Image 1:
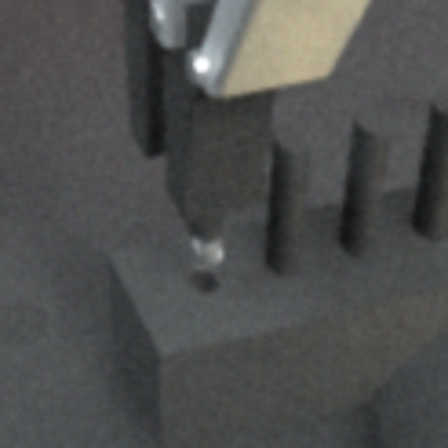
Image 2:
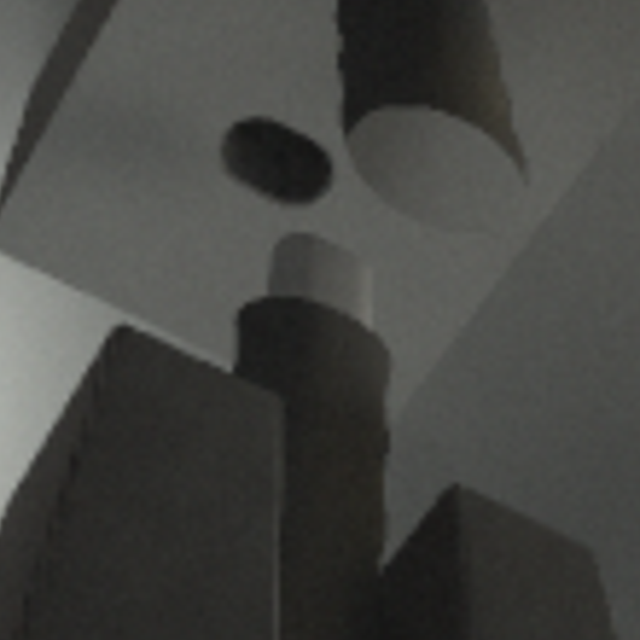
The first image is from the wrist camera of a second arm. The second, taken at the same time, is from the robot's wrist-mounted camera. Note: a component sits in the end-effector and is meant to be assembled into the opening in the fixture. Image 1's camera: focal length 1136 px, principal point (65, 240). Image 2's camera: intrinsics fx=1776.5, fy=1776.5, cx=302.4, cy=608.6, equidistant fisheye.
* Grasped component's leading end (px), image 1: (209, 253)
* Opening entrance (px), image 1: (204, 279)
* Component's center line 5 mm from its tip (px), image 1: (205, 234)
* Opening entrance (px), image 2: (275, 162)
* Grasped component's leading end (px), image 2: (319, 264)
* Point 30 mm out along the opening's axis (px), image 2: (269, 428)
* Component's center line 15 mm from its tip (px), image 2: (306, 440)
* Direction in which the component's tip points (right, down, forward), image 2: [0.05, -0.77, 0.63]
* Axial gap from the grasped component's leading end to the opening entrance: 9 mm
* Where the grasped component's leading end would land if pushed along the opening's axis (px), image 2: (318, 194)
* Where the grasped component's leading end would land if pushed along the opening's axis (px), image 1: (207, 291)

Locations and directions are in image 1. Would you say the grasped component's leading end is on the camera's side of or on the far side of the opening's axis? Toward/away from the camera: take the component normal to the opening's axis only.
Camera's side

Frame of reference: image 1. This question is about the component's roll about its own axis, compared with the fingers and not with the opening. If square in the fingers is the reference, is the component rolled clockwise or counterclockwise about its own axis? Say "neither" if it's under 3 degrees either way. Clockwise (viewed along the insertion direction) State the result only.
neither

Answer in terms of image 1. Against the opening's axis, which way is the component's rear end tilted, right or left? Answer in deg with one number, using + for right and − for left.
-9

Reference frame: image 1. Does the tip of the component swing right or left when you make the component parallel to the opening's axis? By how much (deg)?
9 degrees left

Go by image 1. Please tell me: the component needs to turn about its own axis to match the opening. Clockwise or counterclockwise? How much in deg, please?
0 degrees

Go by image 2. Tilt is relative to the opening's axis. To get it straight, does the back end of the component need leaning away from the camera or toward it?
Toward the camera
